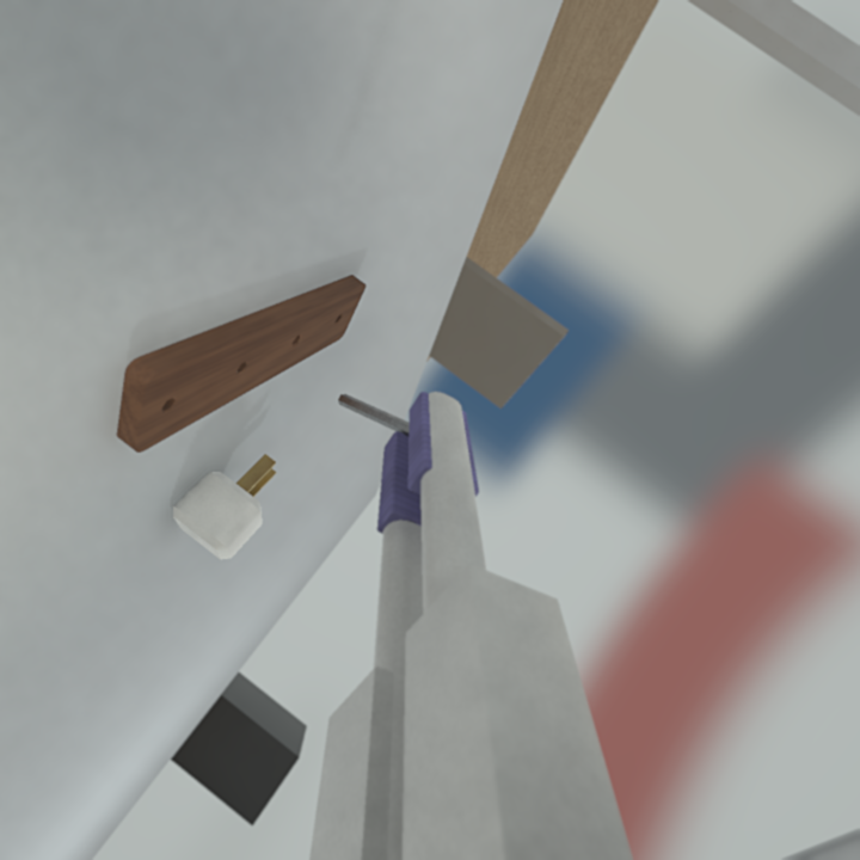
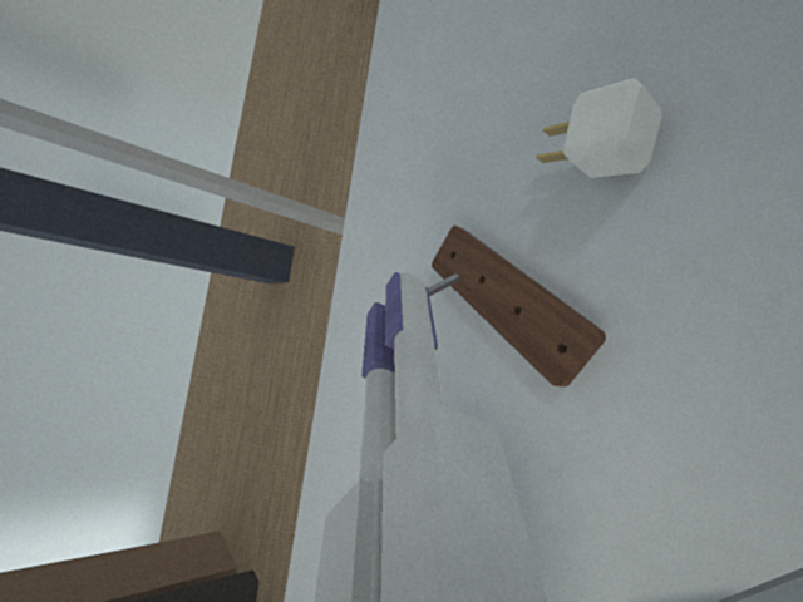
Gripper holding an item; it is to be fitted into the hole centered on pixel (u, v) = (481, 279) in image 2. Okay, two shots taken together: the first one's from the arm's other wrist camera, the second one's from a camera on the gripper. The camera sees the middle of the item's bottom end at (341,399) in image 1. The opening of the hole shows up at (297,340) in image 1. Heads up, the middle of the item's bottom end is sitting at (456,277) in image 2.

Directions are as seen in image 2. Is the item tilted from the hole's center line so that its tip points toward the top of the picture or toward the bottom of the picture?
up

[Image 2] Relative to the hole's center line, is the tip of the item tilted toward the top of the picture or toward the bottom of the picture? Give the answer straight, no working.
up

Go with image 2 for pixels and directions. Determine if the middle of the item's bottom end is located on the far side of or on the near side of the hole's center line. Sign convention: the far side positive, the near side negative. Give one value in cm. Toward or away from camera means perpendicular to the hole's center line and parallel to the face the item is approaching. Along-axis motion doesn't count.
-1.03

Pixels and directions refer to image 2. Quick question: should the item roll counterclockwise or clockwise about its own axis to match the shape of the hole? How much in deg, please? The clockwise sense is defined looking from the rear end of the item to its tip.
Can't tell exactly from this view: somewhere between 9° clockwise and 27° counterclockwise. A closer look or another angle would help.
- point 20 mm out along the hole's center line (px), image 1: (340,372)
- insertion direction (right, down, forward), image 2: [0.78, 0.17, 0.60]
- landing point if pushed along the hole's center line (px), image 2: (494,289)
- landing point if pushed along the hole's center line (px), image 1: (278,351)

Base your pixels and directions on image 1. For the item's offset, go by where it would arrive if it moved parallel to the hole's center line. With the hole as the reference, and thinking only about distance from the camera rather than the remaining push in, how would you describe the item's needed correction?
Further from the camera

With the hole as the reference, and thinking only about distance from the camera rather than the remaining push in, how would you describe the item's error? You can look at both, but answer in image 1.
Closer to the camera than the target
